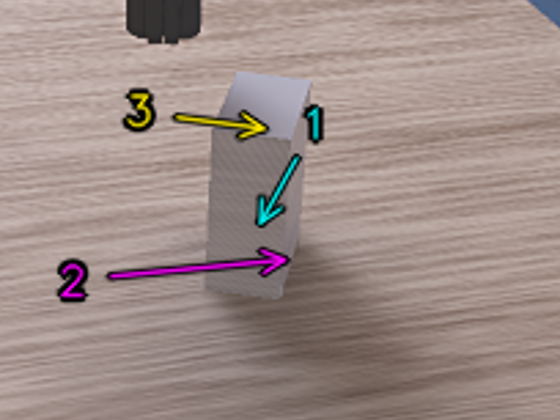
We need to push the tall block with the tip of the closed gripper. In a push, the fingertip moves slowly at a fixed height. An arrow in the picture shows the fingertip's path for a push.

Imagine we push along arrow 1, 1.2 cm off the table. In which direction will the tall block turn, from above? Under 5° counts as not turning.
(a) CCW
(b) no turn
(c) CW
b
